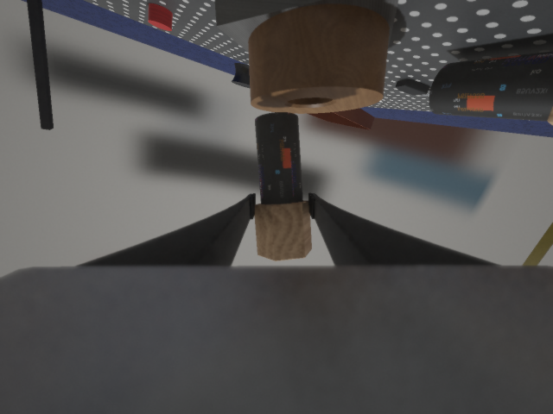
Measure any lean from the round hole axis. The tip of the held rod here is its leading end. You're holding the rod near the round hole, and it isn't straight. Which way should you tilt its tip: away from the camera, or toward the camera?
toward
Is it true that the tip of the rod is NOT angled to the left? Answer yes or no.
no
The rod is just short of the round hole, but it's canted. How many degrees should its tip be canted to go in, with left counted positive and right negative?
-4°
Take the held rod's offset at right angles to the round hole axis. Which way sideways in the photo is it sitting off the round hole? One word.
left
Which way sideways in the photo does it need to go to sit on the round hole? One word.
right
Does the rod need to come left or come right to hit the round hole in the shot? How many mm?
Right, 24 mm
